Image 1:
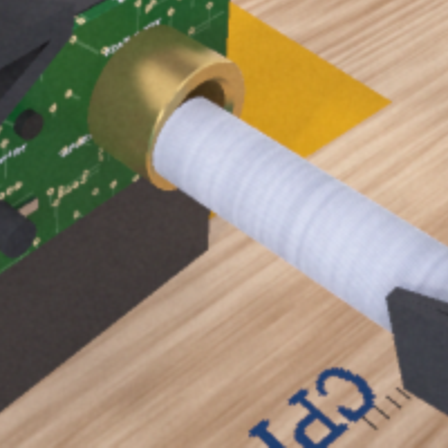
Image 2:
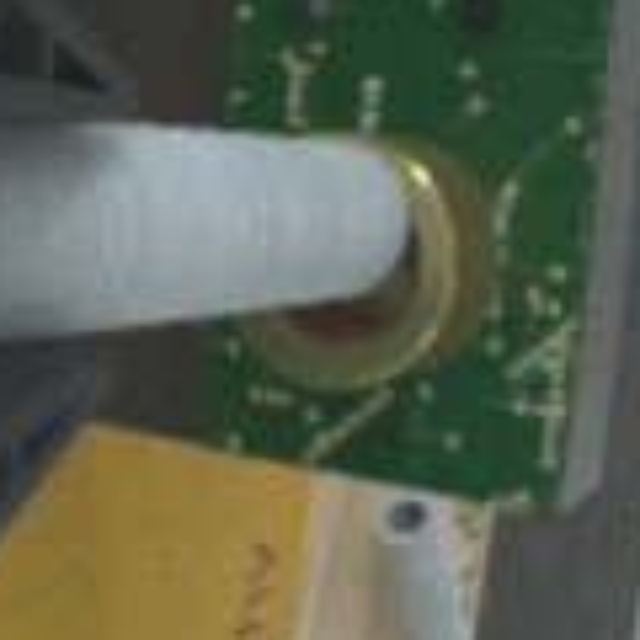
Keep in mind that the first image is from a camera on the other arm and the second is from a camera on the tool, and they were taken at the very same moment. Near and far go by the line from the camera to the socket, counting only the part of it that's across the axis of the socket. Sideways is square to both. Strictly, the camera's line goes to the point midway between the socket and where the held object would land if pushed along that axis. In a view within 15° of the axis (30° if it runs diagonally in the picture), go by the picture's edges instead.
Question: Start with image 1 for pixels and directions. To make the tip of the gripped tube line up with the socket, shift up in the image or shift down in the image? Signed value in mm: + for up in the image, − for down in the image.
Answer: 3.4
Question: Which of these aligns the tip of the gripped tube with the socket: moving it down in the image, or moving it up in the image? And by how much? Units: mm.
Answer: Up, 3.4 mm
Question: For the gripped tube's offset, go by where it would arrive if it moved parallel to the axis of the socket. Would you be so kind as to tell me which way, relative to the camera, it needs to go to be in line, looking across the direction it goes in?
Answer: Away from the camera
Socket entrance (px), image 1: [198, 126]
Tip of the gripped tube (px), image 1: [184, 137]
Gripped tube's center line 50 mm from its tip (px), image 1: [397, 275]
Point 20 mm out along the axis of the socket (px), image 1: [277, 175]
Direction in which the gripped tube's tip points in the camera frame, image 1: [-0.72, -0.36, 0.59]
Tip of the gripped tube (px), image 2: [335, 220]
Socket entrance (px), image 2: [332, 260]
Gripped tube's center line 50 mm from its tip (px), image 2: [80, 226]
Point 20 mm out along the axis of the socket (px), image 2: [249, 267]
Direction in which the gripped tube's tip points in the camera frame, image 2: [0.48, 0.00, 0.88]
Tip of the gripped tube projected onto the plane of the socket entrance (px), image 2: [335, 220]
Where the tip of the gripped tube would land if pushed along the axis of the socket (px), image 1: [183, 136]
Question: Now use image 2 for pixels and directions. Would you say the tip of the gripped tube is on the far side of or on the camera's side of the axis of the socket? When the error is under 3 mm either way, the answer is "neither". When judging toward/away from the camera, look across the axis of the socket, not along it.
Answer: neither
